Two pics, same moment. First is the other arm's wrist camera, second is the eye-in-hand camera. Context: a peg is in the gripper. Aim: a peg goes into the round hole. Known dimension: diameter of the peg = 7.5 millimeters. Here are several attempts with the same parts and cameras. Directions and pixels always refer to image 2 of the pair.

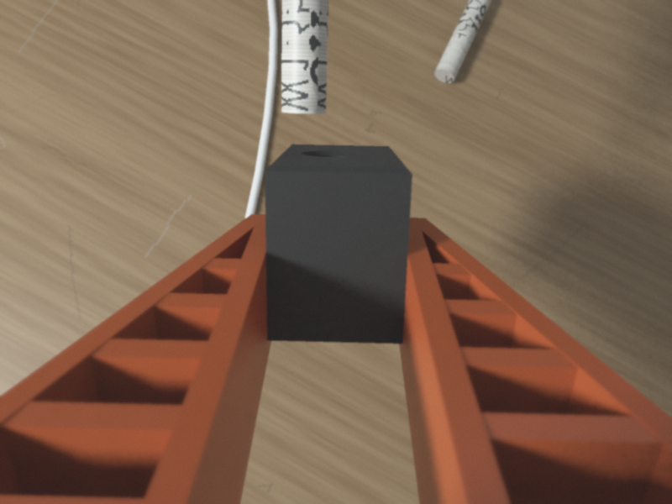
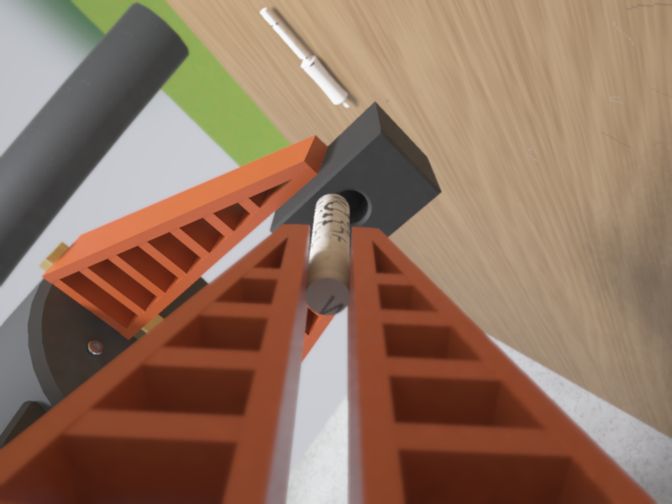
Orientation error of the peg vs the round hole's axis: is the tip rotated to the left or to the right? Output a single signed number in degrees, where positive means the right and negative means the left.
0

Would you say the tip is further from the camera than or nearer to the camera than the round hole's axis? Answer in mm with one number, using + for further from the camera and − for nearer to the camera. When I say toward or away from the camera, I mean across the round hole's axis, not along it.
-2.5

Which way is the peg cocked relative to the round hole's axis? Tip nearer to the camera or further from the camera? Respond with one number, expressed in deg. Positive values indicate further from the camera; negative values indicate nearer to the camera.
-1
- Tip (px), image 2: [332, 209]
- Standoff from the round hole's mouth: 7.0 mm

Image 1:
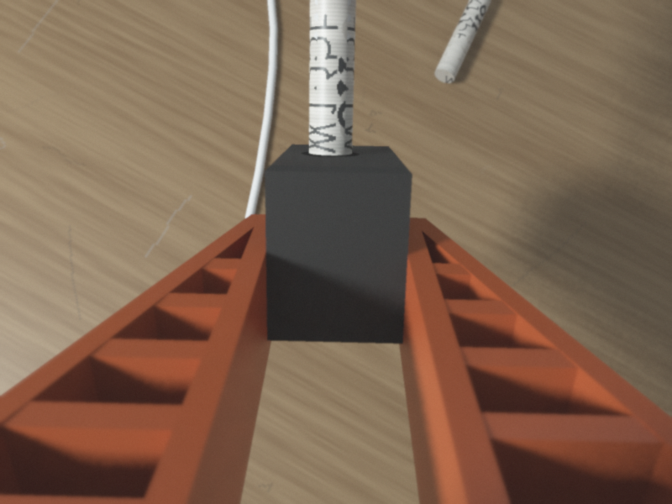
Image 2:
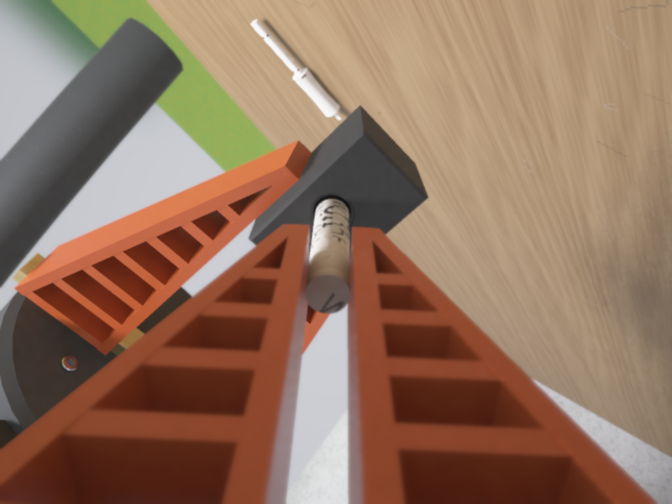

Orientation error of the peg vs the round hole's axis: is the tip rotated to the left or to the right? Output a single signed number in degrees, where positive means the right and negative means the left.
0

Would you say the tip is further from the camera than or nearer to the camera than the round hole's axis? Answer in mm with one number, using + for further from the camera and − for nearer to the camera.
0.0

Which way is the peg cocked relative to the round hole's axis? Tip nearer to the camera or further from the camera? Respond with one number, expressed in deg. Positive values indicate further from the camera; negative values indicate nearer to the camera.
0
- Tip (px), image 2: [332, 214]
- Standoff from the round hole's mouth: 0.2 mm
